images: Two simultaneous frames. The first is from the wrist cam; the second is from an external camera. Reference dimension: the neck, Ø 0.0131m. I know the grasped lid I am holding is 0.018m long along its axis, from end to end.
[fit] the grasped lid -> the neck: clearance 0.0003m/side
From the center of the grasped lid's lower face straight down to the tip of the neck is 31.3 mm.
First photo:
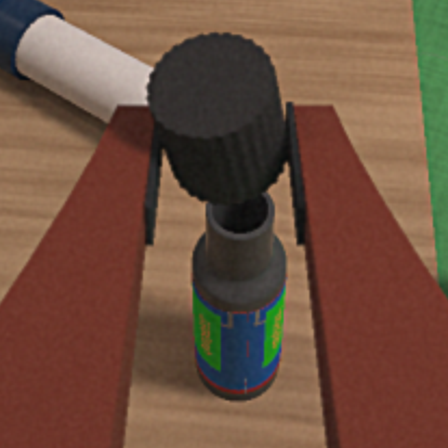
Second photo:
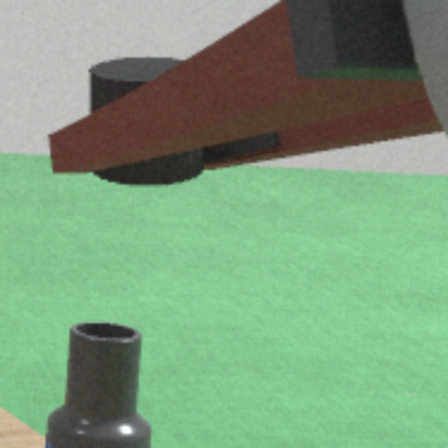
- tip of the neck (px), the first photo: (240, 208)
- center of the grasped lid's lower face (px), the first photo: (229, 151)
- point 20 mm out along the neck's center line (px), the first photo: (241, 140)
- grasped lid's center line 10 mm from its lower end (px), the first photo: (219, 114)
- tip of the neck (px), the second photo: (106, 330)
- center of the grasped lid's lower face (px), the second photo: (146, 169)
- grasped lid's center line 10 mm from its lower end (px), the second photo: (146, 113)
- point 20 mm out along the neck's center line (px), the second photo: (113, 221)
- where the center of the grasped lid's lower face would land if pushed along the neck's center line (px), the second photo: (134, 348)
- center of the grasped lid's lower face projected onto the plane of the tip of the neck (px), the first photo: (229, 262)
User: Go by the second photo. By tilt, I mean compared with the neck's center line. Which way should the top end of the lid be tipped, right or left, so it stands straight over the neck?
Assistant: It should be tipped right.
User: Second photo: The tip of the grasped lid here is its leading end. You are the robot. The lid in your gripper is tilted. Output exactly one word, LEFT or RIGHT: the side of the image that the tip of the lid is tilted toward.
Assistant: RIGHT
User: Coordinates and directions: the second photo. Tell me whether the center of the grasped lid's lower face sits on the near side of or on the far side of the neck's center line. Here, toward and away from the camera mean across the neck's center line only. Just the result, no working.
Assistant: near side
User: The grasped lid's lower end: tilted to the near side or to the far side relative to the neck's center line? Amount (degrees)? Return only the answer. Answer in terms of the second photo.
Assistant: 9 deg to the far side
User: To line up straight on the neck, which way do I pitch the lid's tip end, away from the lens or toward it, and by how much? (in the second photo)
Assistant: Toward the lens, 9°
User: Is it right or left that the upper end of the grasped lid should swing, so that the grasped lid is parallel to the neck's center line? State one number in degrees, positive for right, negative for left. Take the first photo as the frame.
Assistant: 9
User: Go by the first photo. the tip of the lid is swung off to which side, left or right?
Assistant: right
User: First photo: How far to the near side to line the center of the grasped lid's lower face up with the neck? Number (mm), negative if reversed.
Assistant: -11.1
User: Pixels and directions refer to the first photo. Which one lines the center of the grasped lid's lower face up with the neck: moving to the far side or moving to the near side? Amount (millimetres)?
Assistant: 11.1 mm to the far side
